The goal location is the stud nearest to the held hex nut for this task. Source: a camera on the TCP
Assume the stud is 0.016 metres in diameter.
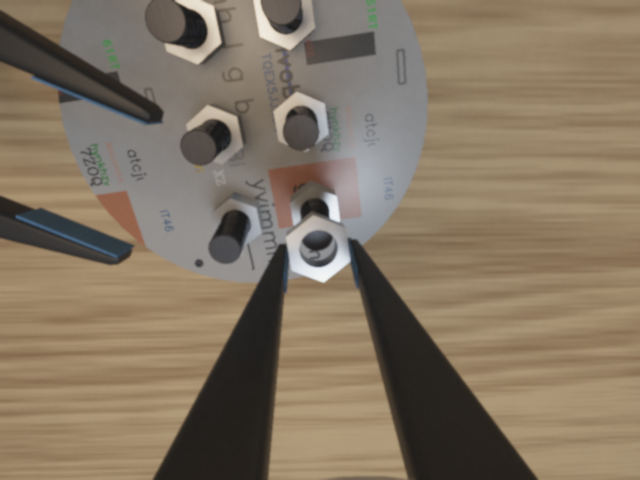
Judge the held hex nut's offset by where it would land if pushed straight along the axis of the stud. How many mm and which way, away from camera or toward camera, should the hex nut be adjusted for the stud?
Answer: 1.1 mm toward the camera.

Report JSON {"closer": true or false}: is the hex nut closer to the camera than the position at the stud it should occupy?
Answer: {"closer": false}

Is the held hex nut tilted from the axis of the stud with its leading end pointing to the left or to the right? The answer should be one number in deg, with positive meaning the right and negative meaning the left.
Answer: -2

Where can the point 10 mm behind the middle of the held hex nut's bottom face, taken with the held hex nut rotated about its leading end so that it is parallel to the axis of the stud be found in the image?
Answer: (317, 251)

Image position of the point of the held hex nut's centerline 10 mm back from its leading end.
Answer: (318, 247)

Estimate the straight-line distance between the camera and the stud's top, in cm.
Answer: 18.9 cm

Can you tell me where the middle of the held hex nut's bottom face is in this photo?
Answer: (316, 242)

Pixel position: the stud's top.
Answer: (317, 236)

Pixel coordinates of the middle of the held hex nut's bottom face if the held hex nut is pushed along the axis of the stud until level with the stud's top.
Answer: (316, 238)

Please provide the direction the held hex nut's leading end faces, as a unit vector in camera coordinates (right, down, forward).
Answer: [-0.06, -0.21, 0.98]

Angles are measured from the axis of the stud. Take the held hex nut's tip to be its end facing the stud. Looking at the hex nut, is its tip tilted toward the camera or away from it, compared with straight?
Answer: away

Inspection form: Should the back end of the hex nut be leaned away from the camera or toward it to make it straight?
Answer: The back end should be leaned 11° away from the camera.

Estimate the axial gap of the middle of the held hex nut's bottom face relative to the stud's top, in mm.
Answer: 4.5 mm

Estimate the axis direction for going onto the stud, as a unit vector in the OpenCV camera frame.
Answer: [-0.03, -0.40, 0.92]
